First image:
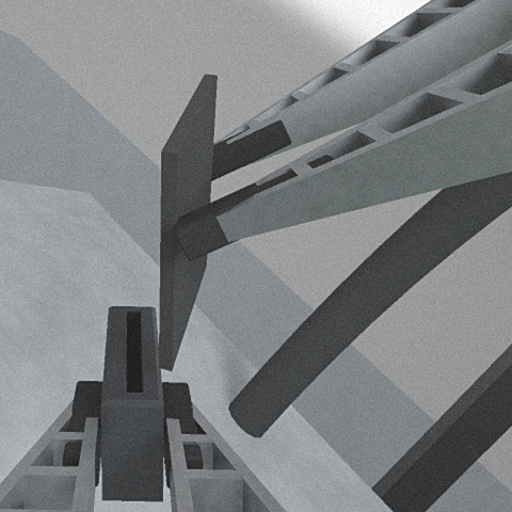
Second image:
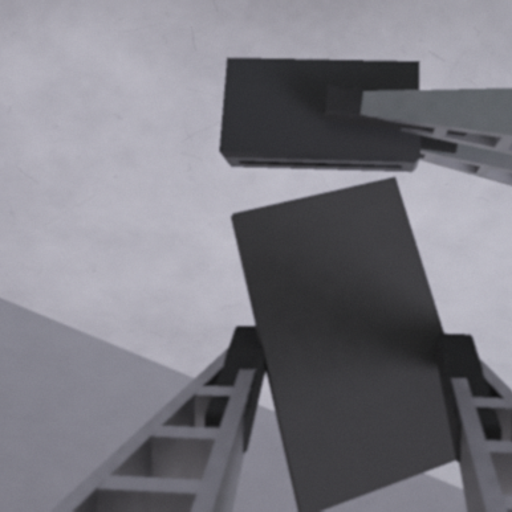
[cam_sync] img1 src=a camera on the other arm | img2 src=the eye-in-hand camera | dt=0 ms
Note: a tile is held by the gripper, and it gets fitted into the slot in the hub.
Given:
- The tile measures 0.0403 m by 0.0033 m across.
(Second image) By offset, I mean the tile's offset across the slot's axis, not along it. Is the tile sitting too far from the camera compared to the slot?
No
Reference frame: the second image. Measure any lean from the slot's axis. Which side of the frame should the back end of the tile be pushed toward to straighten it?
Left
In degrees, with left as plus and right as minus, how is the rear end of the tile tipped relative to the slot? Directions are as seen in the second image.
-17°
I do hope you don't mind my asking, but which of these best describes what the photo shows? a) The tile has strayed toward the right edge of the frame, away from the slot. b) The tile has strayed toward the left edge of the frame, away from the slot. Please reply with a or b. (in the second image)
b
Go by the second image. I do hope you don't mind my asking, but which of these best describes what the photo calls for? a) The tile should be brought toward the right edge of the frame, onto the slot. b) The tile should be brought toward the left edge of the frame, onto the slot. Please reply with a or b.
a
